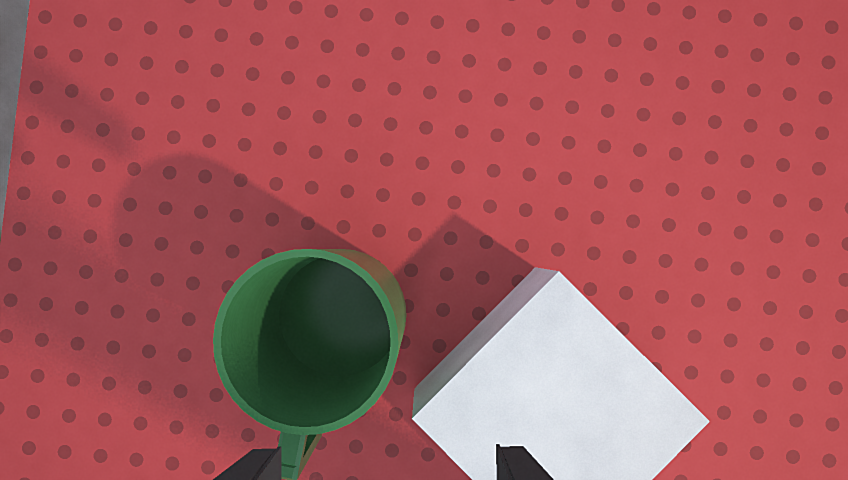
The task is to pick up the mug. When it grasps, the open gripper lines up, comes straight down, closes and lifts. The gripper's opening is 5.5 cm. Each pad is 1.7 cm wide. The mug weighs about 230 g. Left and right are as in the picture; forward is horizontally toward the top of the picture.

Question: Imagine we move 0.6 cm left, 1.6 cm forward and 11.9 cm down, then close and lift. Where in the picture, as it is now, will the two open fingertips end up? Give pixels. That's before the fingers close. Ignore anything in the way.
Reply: [340, 333] and [449, 332]

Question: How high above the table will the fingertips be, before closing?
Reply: 6.2 cm

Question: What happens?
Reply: It's held firmly, and lifts cleanly.

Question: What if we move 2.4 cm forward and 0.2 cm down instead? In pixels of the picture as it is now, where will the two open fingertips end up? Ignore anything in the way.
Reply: [284, 383] and [494, 381]

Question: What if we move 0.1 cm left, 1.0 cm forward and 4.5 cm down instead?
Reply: [316, 387] and [473, 386]
